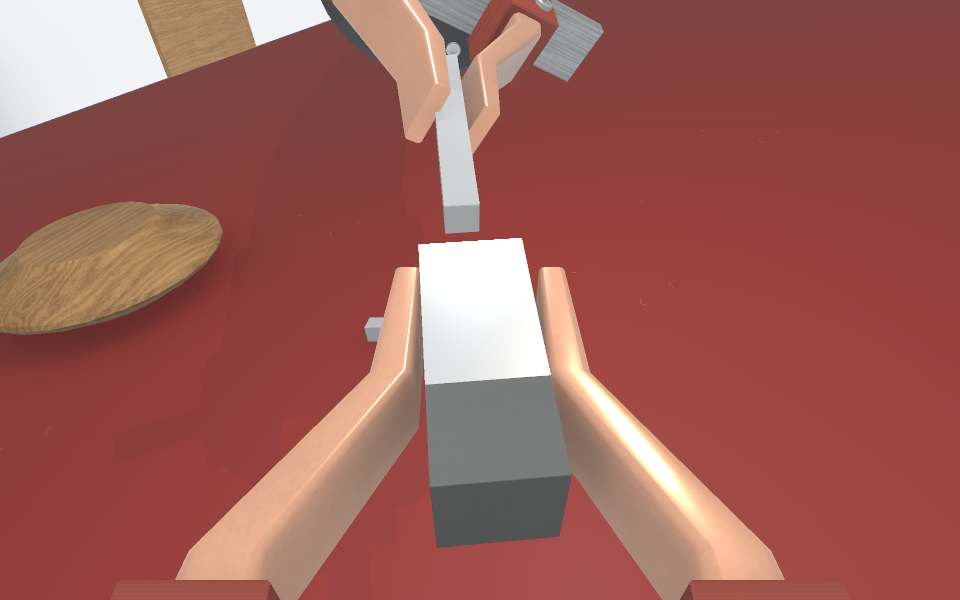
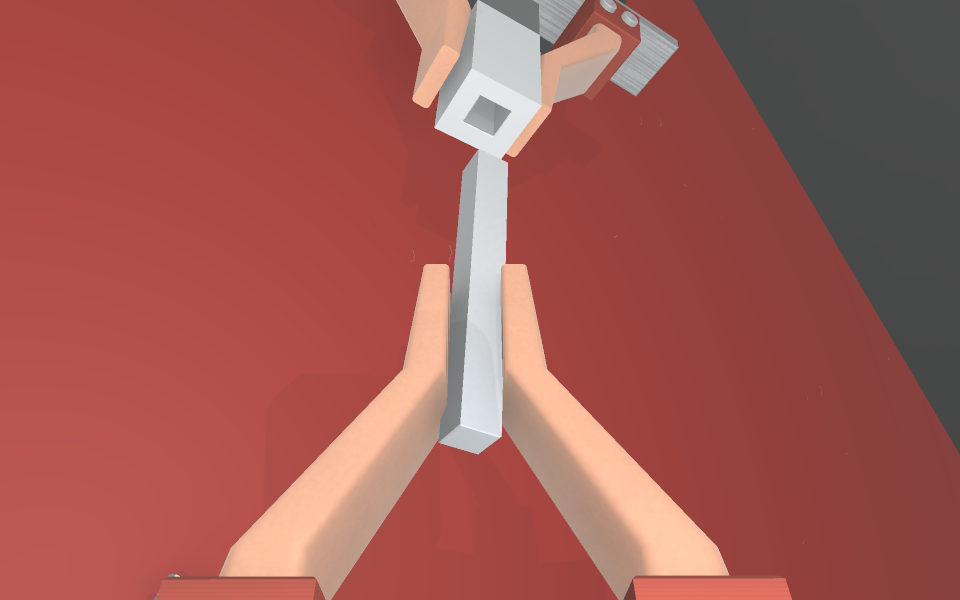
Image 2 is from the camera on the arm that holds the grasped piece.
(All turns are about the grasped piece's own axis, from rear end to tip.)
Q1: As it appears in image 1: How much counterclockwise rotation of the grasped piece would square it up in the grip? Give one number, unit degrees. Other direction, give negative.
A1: -29
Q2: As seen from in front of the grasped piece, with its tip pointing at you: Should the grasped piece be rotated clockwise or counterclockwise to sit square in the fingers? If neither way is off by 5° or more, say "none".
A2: clockwise
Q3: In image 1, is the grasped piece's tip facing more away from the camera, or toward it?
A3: toward
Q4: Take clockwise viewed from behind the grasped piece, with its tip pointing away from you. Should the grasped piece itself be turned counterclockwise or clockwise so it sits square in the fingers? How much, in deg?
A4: 29° counterclockwise
